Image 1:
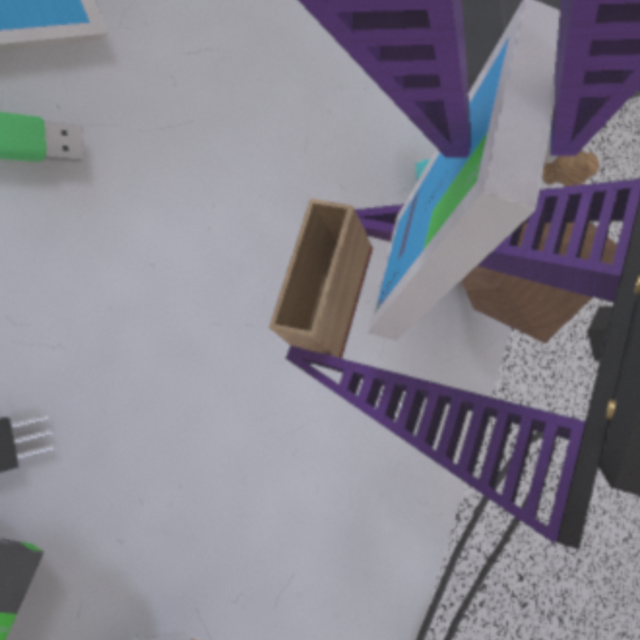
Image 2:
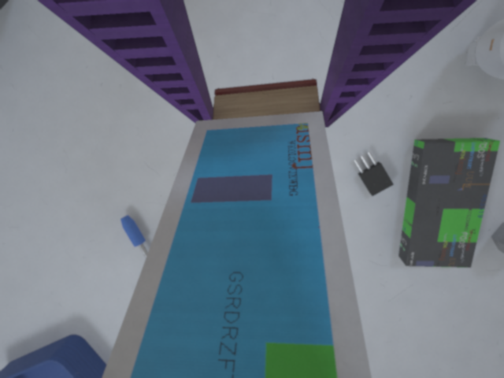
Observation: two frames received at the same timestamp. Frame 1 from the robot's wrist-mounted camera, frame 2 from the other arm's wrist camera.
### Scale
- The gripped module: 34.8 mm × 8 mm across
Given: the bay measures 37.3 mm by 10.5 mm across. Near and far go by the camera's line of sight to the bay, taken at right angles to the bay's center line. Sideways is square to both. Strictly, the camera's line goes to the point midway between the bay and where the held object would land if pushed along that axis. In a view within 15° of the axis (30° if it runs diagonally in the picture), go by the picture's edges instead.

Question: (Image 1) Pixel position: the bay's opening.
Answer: (312, 265)

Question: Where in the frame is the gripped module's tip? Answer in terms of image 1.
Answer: (396, 276)

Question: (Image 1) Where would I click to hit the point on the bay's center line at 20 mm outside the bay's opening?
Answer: (290, 235)

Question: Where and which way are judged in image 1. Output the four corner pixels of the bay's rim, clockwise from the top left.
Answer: (313, 202), (347, 208), (311, 331), (274, 324)

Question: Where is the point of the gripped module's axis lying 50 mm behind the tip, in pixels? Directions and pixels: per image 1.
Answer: (448, 207)

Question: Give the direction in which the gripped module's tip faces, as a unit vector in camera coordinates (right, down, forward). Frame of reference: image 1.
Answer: [-0.30, 0.27, 0.91]

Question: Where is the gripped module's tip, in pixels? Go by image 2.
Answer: (258, 128)

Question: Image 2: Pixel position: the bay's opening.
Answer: (267, 162)

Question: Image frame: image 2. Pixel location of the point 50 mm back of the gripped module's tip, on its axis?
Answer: (242, 307)

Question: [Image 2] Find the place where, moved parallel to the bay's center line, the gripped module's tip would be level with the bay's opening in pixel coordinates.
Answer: (258, 122)

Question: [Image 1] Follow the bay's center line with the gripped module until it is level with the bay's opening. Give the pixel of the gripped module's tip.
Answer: (397, 279)

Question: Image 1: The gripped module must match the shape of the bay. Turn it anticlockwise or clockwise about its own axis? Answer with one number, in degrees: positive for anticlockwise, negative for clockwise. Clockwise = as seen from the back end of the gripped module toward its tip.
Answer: -1

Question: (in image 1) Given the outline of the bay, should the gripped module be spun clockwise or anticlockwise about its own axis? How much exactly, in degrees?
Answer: clockwise, 1 degree

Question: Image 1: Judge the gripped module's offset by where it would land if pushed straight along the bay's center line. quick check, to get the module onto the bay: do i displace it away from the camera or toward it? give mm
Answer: away from the camera, 16.7 mm

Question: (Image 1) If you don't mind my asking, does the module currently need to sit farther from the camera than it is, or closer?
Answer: farther

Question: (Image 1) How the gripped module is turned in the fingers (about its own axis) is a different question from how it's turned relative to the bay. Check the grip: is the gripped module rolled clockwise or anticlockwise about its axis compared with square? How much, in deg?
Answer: clockwise, 11 degrees

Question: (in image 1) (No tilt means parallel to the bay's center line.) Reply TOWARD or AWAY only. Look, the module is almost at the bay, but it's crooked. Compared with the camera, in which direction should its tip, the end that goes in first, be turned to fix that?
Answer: TOWARD

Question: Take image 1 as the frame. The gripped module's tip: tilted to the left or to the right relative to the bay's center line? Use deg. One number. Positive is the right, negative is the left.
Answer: -16

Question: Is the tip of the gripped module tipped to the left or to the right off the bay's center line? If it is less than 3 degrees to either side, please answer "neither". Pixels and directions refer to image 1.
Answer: left

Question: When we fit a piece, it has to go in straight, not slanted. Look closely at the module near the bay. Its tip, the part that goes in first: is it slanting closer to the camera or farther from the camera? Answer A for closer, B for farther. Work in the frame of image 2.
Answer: B
